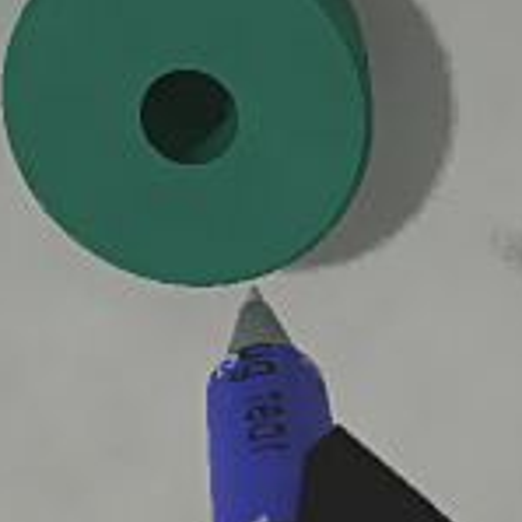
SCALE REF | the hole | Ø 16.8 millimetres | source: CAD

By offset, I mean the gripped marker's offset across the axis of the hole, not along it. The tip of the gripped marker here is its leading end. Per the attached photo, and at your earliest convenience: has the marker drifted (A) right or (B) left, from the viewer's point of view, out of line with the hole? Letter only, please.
A
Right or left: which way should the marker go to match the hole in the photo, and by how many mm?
Left, 14.2 mm
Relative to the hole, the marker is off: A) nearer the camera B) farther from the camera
B
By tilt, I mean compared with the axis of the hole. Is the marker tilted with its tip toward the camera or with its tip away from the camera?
It's tilted 2.1° with its tip away from the camera.
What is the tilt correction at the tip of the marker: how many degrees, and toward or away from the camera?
2.1° toward the camera
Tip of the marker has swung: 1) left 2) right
1
